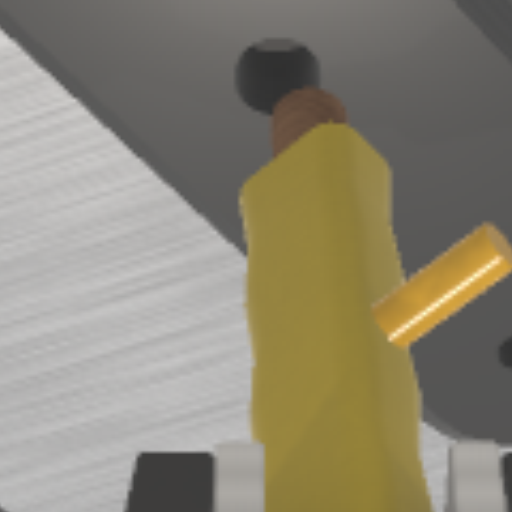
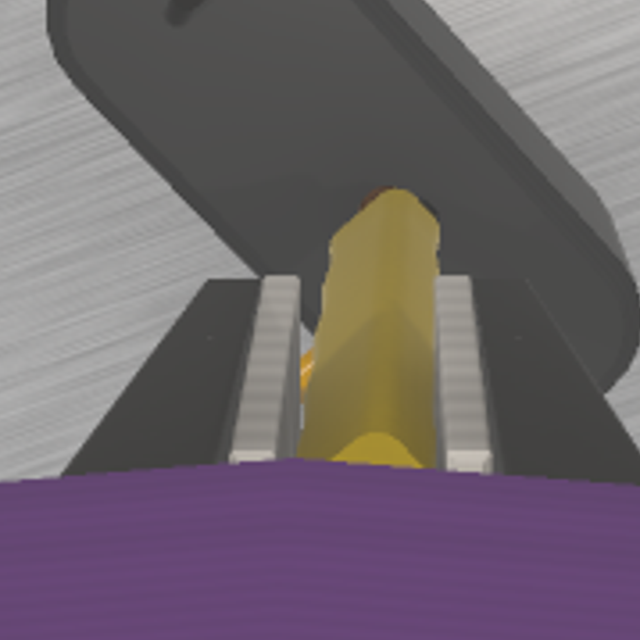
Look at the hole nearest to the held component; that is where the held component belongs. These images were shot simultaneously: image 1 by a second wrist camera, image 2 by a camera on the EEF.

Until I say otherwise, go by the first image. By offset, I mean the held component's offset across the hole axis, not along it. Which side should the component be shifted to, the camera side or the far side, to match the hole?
The camera side, 1.9 mm.

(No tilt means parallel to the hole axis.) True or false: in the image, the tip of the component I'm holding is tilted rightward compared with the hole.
False

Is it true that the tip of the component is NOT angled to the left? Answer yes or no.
no

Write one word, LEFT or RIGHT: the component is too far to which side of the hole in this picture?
RIGHT

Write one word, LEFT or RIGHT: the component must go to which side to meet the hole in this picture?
LEFT

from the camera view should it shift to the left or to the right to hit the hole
to the left
